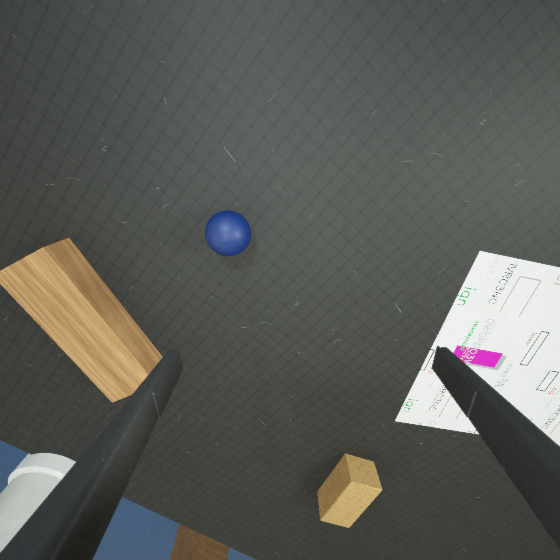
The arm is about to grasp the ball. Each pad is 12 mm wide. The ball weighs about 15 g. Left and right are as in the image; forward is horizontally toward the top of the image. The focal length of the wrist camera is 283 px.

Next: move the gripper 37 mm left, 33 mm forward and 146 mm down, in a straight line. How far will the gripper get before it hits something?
About 149 mm
